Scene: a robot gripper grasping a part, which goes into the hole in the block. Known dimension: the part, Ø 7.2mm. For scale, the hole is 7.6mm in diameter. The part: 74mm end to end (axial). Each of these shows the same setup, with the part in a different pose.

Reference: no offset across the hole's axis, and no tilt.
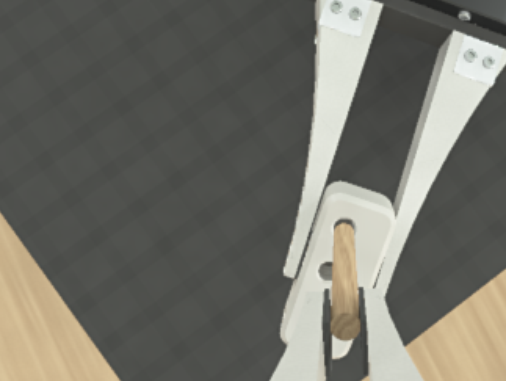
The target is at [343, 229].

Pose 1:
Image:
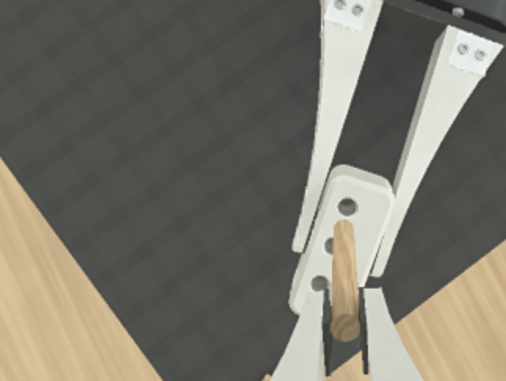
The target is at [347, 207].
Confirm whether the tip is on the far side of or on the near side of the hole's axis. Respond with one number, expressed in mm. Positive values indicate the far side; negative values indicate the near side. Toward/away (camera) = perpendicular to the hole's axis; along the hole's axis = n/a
-0.6

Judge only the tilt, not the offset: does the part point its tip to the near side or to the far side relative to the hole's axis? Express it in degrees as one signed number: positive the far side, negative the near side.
0
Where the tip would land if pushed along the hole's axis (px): [343, 206]
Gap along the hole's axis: 29.0 mm

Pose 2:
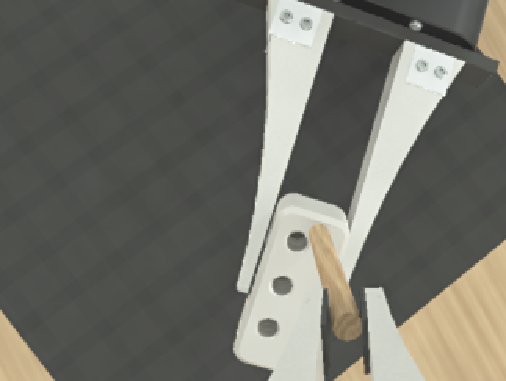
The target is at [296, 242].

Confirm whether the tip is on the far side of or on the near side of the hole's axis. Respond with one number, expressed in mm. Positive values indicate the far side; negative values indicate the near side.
-3.9

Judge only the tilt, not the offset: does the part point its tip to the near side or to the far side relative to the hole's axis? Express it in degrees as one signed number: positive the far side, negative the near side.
0
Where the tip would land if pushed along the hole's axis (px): [318, 231]
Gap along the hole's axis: 2.6 mm

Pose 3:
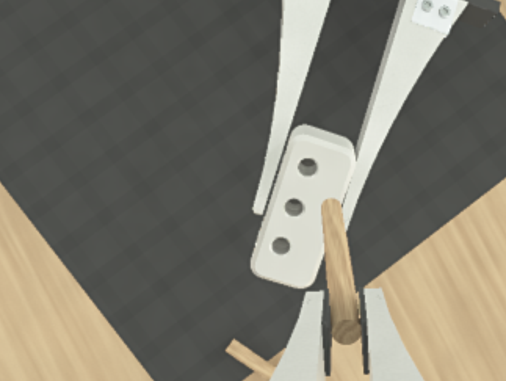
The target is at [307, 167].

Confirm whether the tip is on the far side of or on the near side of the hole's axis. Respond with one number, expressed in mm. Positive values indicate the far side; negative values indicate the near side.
5.9

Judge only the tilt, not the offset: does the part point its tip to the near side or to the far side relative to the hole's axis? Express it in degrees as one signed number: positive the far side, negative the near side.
-5
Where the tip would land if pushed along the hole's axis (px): [330, 182]
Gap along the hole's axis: 30.3 mm

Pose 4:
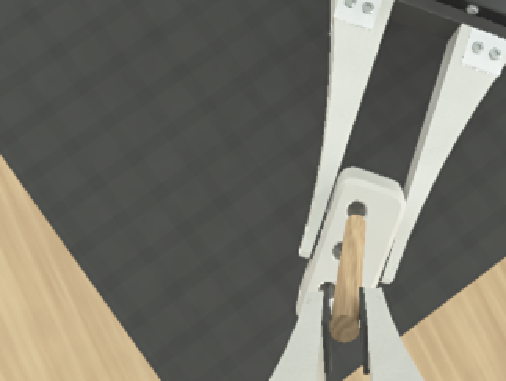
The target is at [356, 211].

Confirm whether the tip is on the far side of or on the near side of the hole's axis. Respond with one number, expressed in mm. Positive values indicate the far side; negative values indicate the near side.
-1.2

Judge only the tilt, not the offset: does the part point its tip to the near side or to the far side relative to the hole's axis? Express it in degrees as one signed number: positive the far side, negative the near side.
-2
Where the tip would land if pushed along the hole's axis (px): [355, 208]
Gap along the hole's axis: 20.0 mm

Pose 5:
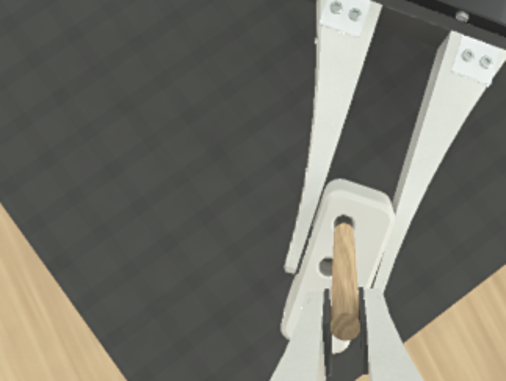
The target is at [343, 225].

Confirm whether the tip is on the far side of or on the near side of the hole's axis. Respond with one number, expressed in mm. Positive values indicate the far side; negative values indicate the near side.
0.0

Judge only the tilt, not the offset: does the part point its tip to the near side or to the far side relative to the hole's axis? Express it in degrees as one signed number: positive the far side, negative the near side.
0
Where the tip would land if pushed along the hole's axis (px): [343, 225]
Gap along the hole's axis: 9.8 mm

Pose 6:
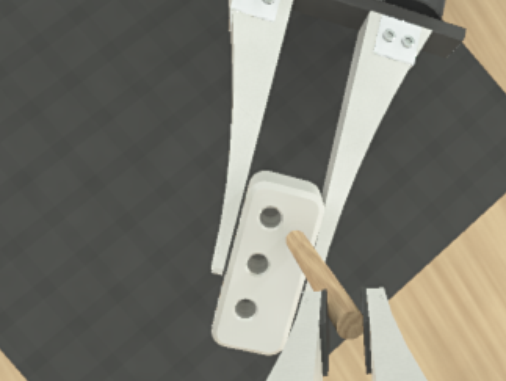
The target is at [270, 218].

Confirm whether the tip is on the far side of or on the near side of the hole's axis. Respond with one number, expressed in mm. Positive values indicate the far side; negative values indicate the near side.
7.9

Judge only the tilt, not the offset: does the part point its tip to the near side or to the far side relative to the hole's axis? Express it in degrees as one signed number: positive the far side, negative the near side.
1
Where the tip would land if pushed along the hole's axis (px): [295, 238]
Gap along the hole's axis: 1.7 mm

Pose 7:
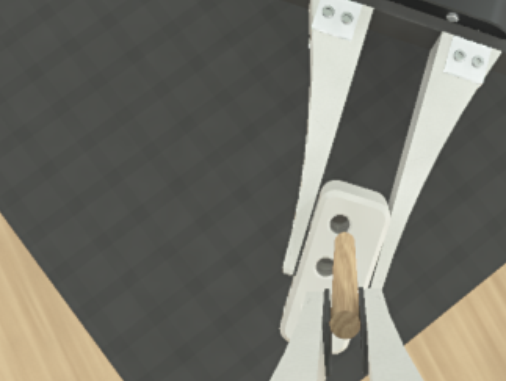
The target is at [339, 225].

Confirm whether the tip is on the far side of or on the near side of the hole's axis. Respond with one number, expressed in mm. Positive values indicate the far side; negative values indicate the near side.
3.2

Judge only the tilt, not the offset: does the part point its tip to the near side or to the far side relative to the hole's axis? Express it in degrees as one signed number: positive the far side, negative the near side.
1
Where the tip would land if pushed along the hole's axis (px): [344, 233]
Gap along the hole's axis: 11.4 mm
